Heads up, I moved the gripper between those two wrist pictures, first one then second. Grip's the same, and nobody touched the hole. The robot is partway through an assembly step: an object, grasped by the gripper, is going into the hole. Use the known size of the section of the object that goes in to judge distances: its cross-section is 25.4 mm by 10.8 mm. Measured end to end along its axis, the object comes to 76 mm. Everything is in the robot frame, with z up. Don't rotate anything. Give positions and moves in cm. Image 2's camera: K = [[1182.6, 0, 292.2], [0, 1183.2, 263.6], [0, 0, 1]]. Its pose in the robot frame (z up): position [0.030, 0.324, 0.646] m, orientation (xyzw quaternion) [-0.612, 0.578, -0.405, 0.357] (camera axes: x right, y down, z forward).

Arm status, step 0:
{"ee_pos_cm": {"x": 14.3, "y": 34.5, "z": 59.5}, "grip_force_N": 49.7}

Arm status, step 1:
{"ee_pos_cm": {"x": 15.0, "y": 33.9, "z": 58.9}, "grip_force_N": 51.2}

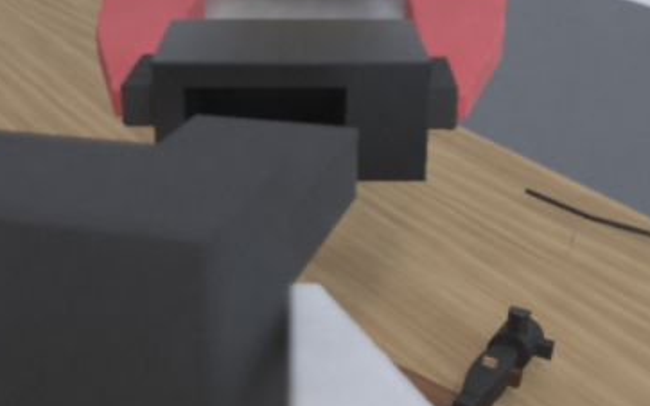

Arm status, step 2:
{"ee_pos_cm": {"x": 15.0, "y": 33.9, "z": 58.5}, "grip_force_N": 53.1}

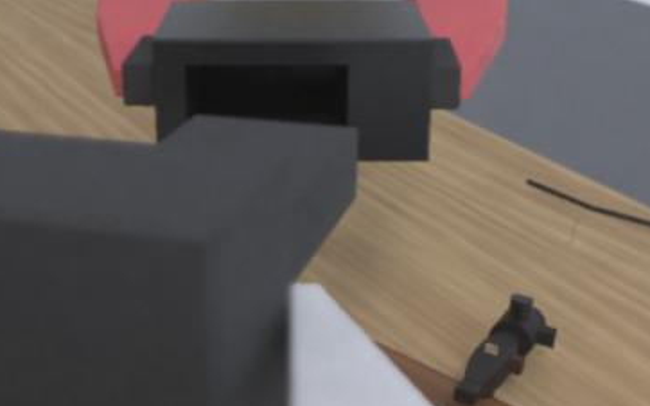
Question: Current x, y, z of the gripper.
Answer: {"x": 15.0, "y": 33.9, "z": 58.5}
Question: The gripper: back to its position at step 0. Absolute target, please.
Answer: {"x": 14.3, "y": 34.5, "z": 59.5}
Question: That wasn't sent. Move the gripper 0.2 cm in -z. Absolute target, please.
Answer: {"x": 15.0, "y": 33.9, "z": 58.3}
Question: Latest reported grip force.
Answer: 53.1 N
